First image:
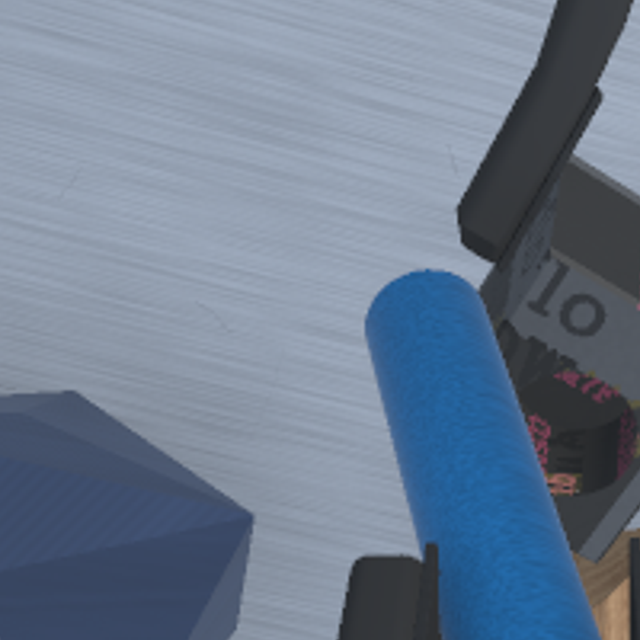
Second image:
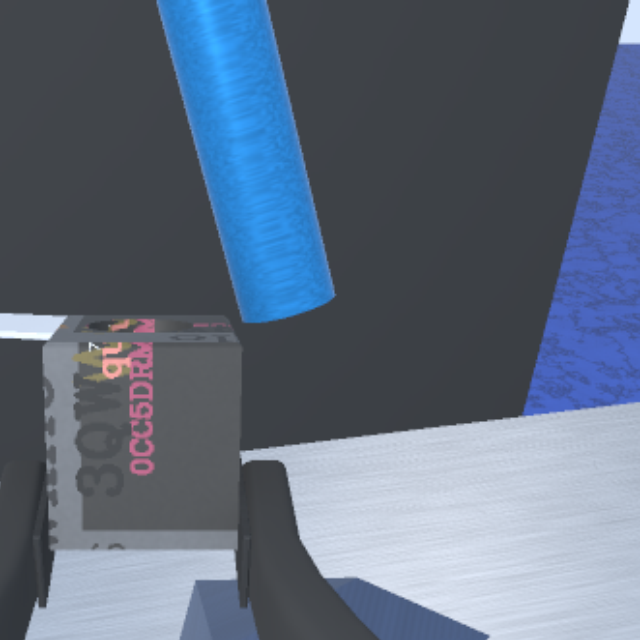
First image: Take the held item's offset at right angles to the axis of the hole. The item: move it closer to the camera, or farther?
Farther
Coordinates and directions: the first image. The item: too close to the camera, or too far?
Too close
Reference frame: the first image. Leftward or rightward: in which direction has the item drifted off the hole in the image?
Leftward
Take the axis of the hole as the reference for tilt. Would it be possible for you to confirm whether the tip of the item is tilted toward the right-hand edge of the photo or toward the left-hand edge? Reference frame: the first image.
It is tilted toward the left-hand edge.
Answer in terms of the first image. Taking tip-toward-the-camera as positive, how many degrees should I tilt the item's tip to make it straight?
-2.7 degrees
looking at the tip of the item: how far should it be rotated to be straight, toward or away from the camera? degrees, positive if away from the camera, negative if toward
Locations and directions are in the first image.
+2.7°
